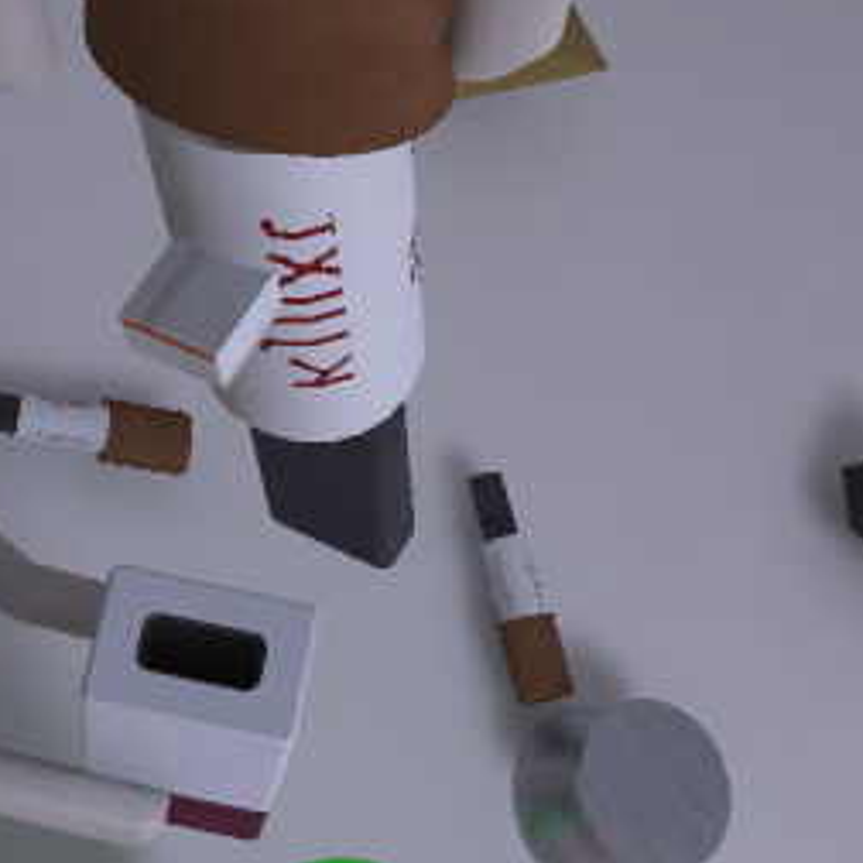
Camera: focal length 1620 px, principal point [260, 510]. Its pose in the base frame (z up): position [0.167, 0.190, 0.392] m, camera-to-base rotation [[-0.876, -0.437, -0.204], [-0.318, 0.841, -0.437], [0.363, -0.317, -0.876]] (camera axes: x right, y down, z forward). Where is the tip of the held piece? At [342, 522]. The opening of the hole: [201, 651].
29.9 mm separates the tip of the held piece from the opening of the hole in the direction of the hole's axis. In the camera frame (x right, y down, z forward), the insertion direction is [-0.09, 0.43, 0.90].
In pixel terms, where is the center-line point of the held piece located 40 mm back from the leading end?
[272, 103]
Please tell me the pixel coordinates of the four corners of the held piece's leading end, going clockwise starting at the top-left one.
[299, 474], [416, 525], [387, 573], [269, 519]
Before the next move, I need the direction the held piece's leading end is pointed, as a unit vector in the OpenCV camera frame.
[0.13, 0.50, 0.86]
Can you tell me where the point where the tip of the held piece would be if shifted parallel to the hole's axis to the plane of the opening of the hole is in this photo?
[293, 673]
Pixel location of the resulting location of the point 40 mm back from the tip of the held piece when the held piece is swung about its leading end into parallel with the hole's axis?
[463, 151]
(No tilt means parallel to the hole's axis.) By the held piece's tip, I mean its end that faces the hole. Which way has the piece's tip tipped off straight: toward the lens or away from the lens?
Toward the lens, by 1.5°.
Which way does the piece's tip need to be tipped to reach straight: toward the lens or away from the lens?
Away from the lens, by 1.5°.
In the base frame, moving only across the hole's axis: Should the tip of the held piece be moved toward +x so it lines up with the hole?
yes
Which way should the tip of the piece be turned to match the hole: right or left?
Left
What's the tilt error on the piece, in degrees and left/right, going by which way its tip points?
13.3° right
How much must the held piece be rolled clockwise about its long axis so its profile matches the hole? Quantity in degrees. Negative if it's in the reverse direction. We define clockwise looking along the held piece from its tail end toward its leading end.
-19.9
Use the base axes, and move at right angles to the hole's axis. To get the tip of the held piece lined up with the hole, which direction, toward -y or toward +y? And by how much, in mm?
+y, 0.9 mm
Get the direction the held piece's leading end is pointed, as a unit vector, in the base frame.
[-0.50, 0.01, -0.86]
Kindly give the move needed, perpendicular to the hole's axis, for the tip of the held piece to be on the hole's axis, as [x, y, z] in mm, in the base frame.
[7.6, 0.9, -2.3]
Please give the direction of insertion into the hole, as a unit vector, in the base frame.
[-0.29, 0.00, -0.96]
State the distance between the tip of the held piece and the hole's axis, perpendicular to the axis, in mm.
8.0 mm
